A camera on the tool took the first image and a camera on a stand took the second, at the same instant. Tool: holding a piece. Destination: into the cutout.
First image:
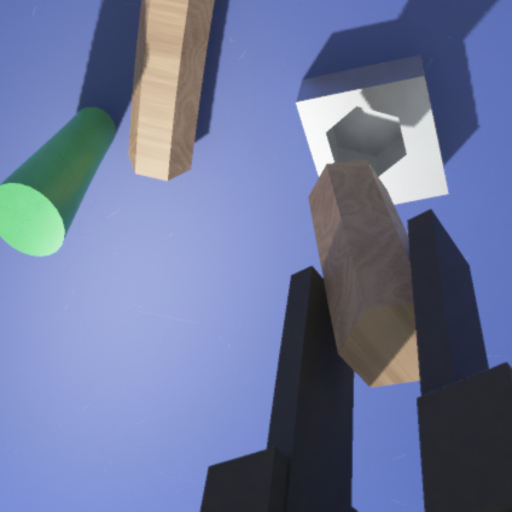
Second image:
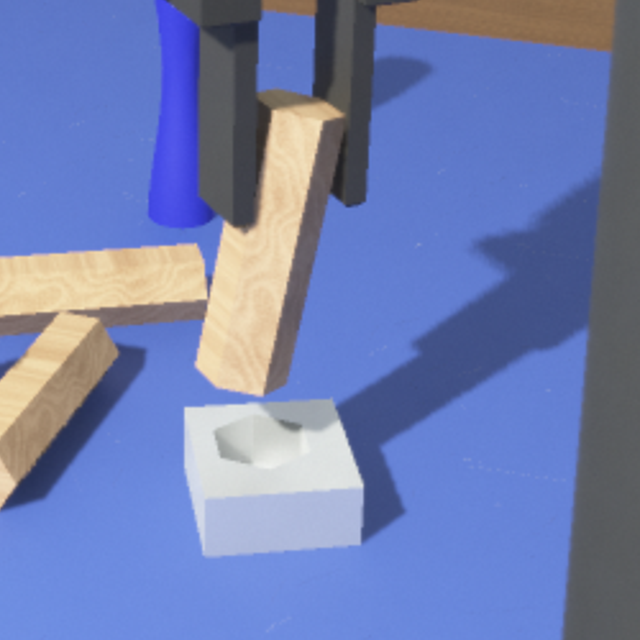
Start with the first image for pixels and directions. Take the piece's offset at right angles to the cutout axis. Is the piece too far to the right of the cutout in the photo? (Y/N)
N
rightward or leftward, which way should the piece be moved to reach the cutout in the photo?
rightward
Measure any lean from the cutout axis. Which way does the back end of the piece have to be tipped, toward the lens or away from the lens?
Away from the lens
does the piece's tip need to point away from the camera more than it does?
no
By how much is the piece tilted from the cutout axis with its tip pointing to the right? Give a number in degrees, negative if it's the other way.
-9.2
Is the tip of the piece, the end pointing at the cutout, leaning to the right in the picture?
No
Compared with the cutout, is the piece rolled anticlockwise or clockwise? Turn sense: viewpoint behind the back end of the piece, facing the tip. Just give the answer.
anticlockwise
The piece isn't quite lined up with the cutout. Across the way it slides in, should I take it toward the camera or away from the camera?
toward
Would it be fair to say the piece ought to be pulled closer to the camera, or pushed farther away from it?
pulled
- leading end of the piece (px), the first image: (348, 193)
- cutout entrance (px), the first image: (366, 143)
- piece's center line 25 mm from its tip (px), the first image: (359, 229)
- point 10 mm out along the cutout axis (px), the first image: (366, 157)
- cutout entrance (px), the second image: (261, 440)
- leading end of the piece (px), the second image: (241, 375)
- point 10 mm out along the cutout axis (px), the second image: (262, 411)
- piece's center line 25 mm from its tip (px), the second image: (258, 294)
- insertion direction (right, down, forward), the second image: [-0.07, 0.85, 0.53]
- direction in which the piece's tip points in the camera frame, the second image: [-0.24, 0.89, 0.40]
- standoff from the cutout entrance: 25 mm
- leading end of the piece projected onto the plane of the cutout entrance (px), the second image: (239, 449)
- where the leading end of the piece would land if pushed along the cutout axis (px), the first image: (350, 156)
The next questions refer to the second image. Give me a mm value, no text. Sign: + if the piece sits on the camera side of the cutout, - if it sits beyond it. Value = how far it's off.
5
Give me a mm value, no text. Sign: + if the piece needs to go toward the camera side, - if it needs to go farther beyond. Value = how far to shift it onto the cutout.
-5
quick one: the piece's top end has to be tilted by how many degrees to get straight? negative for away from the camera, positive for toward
+7.0°
